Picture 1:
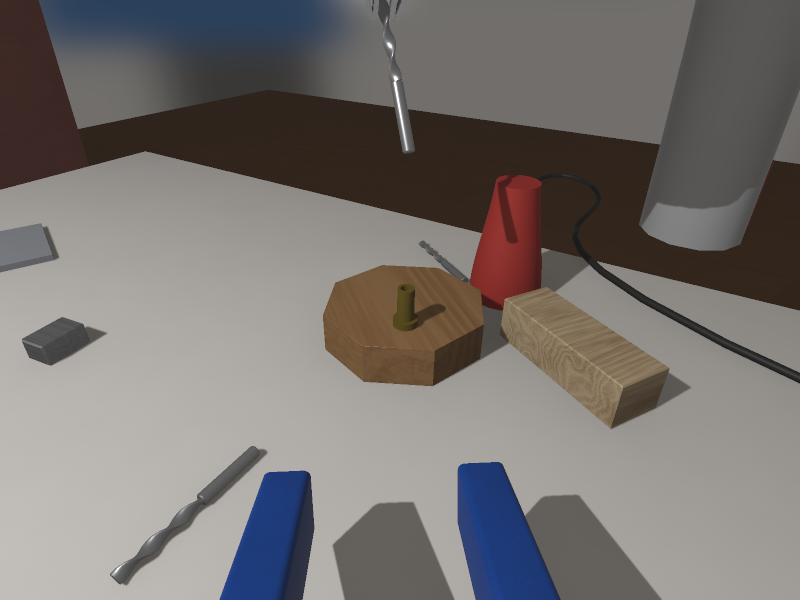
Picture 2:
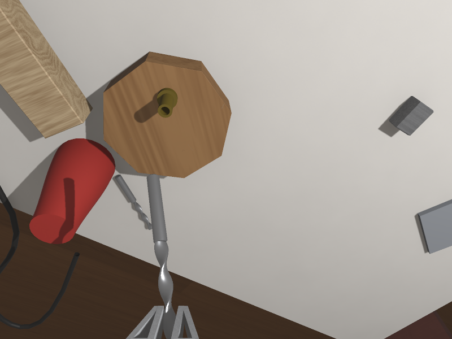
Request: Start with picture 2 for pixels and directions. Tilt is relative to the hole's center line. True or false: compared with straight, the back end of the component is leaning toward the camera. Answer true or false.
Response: false
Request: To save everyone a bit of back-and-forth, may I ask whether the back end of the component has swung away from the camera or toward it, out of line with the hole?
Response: Away
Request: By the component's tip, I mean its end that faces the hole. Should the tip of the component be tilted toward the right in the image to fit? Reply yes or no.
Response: yes
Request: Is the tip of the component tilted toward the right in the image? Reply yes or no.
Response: no
